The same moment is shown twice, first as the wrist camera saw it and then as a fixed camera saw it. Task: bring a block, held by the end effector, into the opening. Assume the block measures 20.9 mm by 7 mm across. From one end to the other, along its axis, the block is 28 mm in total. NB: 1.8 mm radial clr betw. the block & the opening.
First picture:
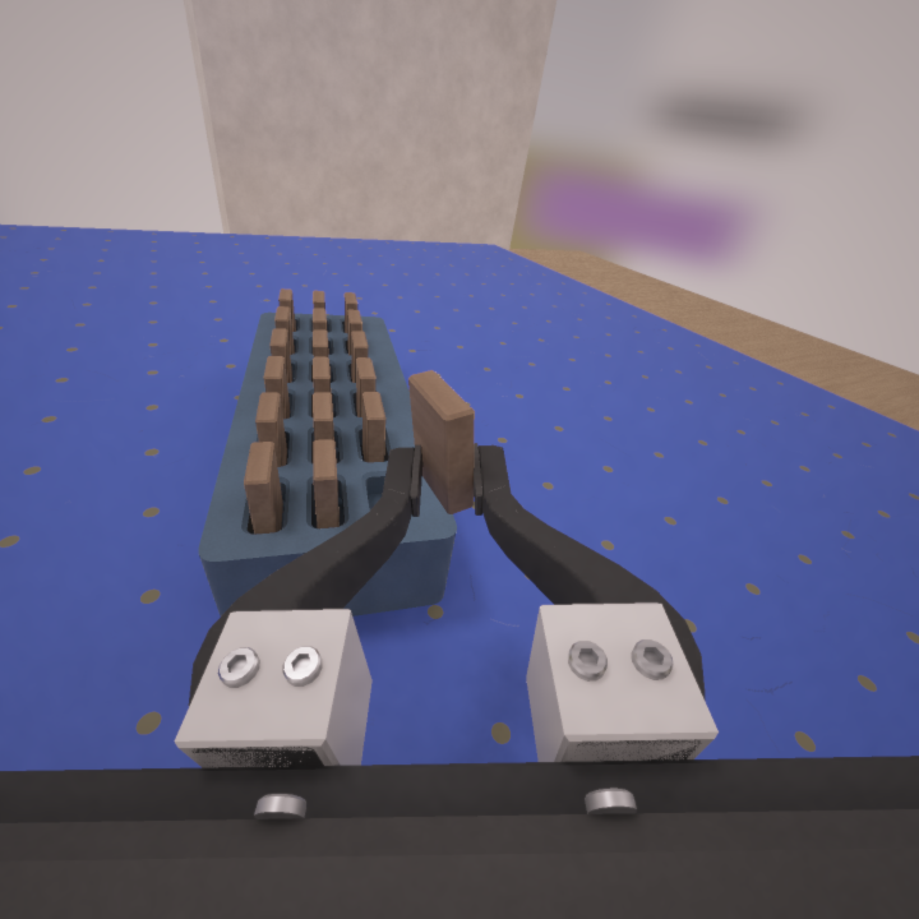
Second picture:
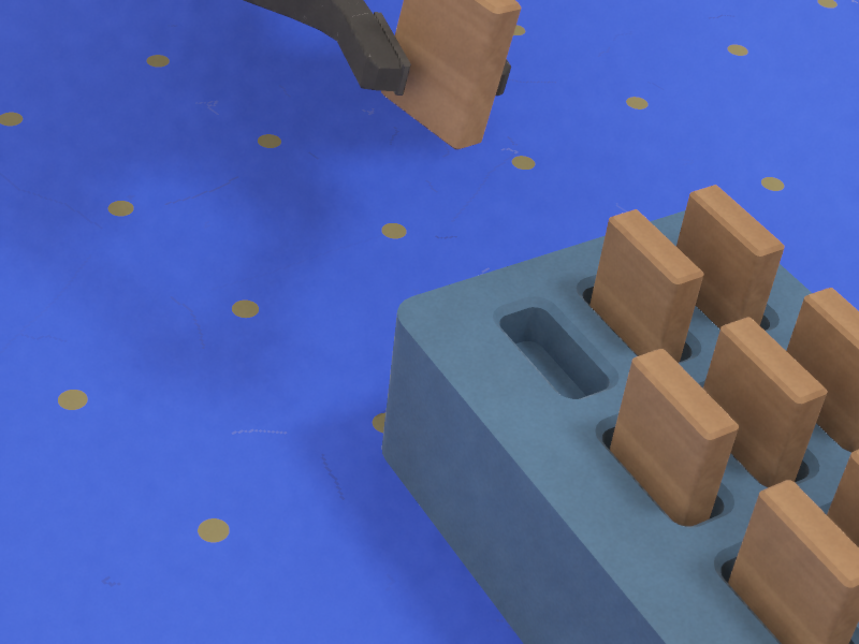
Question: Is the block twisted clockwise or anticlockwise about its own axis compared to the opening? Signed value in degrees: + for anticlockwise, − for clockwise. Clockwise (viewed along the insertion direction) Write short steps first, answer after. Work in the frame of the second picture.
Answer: Across its lower end, its midline runs from [394, 92] to [466, 147]
Matched to the opening, that would run from [402, 91] to [458, 148]
So it's rolled about 12° anticlockwise
So: +12

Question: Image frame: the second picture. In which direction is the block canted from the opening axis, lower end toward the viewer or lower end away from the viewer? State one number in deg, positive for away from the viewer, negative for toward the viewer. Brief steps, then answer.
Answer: If it were straight, the block would be seen about 56° from end-on
It's seen about 61° from end-on
Its top leans 61 - 56 = 5° away from the viewer, so its lower end points toward the viewer
So: -5

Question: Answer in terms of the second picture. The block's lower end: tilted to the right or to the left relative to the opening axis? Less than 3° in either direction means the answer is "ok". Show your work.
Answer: Lower end at [429, 119]
20 mm back along its center line: [456, 20]
If it were straight, that would be at [441, 22]
The difference has a component of 14.5 px to the right
At about 5.85 px/mm, that's 14.5 / 5.85 = 2.5 mm
Its top leans asin(2.5 / 20) = 7° that way, so its lower end points to the left
So: left

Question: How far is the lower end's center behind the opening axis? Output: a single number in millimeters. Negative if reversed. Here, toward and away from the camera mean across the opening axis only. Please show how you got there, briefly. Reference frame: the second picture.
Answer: The second picture: lower end at [429, 119], opening at [554, 346]
The first picture: lower end at [443, 487], opening at [383, 495]
Let g be the gap along the axis, d the offset away from the second picture's camera, and s the offset to the right in the second picture
s ≈ -28.7 mm
In the second picture it looks 35.3 mm out along the axis: 0.75 g + 0.66 d + 0.04 s = 35.3
In the first picture it looks 2.6 mm out along the axis: 0.75 g - 0.58 d + 0.33 s = 2.6
Solving: g = 31.3 mm, d = 19.7 mm
So: +19.7

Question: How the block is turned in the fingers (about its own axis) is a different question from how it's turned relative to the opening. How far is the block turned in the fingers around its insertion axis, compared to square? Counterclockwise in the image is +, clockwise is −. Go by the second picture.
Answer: 25°

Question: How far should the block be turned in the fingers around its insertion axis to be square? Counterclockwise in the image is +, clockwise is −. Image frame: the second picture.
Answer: -25°

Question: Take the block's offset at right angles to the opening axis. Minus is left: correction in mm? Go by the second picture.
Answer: 28.7 mm

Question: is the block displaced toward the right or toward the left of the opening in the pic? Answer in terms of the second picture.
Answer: toward the left

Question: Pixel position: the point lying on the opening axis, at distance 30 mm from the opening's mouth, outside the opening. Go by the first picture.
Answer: [386, 423]

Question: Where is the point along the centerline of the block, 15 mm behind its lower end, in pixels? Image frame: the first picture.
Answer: [441, 439]

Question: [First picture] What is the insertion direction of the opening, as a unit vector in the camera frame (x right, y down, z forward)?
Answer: [-0.13, 0.79, 0.60]

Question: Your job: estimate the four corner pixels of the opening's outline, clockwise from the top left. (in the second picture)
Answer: [494, 313], [541, 298], [617, 379], [569, 397]

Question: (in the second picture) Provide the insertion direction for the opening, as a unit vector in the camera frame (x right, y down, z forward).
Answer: [-0.10, 0.75, 0.66]

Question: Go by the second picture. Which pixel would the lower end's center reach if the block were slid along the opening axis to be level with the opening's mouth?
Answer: [413, 255]

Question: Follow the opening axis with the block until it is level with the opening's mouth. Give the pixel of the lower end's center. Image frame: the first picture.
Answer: [431, 566]

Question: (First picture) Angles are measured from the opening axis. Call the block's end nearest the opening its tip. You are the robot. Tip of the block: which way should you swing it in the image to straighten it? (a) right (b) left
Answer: b

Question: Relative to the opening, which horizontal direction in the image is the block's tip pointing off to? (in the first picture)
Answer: Right
